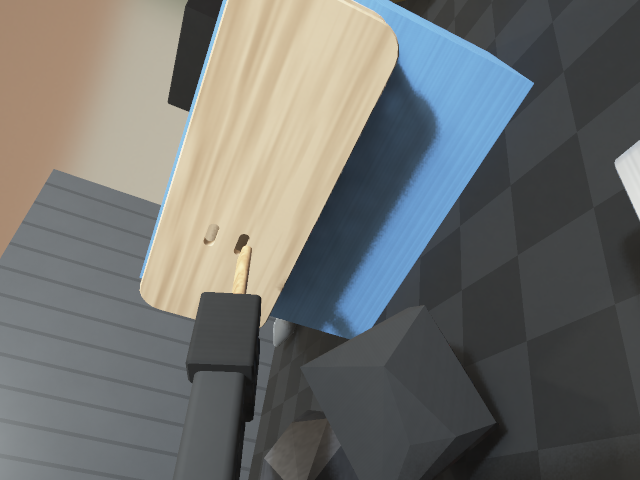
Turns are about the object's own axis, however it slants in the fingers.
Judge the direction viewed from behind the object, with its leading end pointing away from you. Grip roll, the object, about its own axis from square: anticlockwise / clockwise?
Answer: Clockwise
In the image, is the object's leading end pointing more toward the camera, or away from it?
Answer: Away
